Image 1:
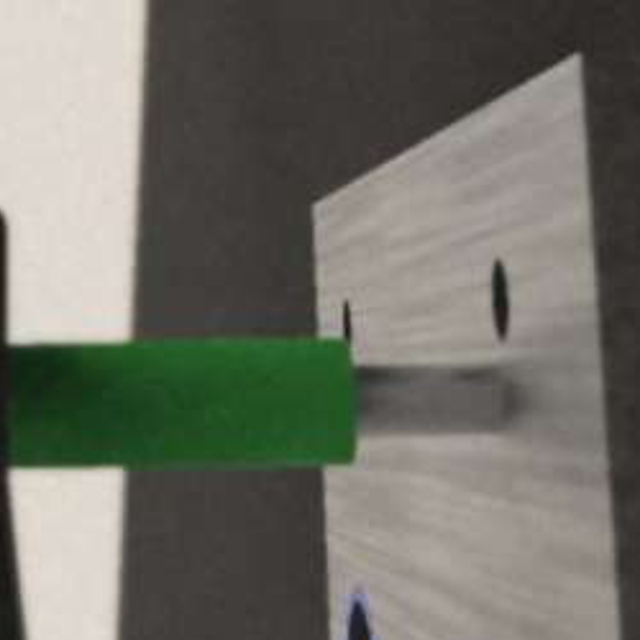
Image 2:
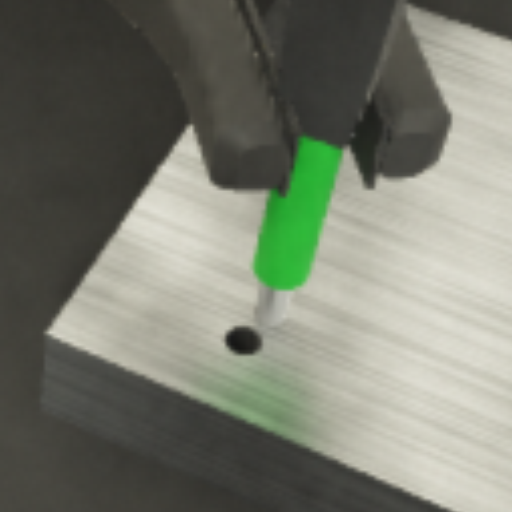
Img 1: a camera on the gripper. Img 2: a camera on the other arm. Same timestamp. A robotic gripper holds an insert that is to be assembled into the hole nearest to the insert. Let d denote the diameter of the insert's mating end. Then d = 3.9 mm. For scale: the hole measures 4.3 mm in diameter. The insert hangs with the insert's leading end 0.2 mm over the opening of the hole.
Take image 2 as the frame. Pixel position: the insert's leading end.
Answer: (269, 314)

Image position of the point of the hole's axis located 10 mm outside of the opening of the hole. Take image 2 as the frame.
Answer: (255, 286)

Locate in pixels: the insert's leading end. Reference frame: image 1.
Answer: (498, 398)

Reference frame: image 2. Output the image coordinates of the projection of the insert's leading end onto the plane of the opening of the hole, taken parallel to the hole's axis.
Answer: (269, 315)

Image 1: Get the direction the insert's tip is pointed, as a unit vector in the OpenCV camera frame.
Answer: [1.00, -0.02, 0.00]

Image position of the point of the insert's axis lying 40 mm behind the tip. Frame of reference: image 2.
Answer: (331, 70)

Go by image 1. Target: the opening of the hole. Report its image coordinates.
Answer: (500, 299)

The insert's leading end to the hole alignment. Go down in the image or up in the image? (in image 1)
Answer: up

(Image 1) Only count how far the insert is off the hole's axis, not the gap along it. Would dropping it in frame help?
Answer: No

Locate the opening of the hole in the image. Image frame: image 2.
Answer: (243, 340)

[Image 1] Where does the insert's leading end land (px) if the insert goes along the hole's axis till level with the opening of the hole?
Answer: (501, 398)

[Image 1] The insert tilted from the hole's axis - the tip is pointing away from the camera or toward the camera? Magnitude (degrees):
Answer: toward, 1 degree

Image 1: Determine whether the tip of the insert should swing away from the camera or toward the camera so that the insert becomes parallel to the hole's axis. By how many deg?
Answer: away, 1 degree

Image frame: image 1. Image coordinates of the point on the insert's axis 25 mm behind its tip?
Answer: (52, 405)

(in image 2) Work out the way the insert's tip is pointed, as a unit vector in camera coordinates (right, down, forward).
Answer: [-0.05, 0.66, 0.75]

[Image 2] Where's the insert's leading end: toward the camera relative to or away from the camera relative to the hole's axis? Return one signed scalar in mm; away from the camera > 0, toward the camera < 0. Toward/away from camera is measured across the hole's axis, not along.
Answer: +5
